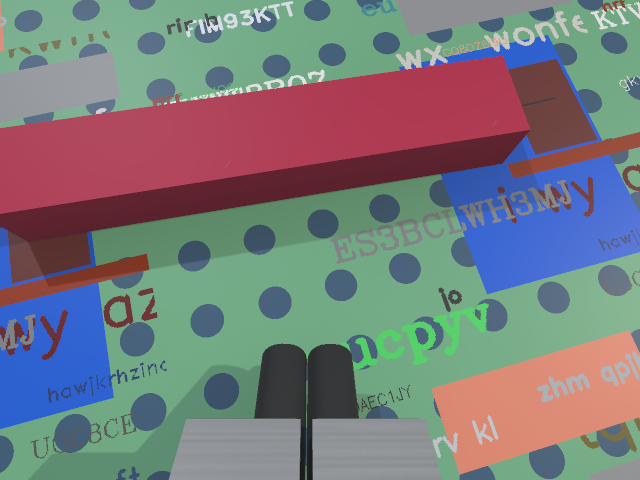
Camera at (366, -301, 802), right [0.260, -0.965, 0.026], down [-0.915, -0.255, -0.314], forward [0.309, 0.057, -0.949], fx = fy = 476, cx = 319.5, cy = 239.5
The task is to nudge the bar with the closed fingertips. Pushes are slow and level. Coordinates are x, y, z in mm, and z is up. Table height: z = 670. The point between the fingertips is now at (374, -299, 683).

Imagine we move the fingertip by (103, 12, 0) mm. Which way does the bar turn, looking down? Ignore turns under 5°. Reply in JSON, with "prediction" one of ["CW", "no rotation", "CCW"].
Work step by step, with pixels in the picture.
The push goes from (307, 358) to (357, 20).
In the picture, it goes mostly up.
The center of mass is at (265, 148). Projected to the push's height, it's at (264, 143).
The push's line passes right of the center of mass.
Pushing up, right of the center of mass, turns it counterclockwise.
Answer: {"prediction": "CCW"}
